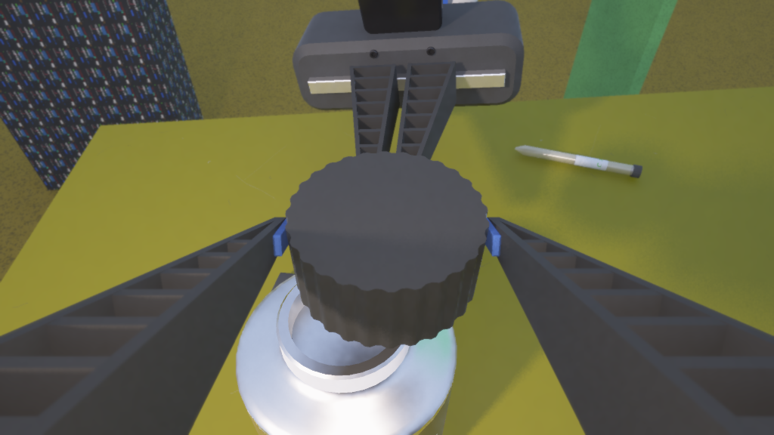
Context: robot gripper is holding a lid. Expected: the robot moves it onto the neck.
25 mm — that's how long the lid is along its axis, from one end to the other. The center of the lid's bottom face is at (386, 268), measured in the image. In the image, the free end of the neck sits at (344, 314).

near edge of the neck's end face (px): (345, 375)
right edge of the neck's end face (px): (409, 310)
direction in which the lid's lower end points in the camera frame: [-0.01, 0.72, 0.69]
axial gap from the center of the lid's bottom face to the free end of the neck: 30 mm
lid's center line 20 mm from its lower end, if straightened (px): (386, 222)
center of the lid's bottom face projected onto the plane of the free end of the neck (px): (386, 323)
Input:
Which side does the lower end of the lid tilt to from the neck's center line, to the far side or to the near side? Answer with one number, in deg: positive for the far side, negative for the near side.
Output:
+1
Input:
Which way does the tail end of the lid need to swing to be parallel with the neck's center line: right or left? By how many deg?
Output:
0 degrees
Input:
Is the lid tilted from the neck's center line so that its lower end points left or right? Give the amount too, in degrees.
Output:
0 degrees
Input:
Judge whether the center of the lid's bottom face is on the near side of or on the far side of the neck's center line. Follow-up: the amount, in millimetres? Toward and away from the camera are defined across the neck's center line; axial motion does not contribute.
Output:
near side, 5 mm
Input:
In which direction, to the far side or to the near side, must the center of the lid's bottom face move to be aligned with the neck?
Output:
far side
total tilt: 1 degree
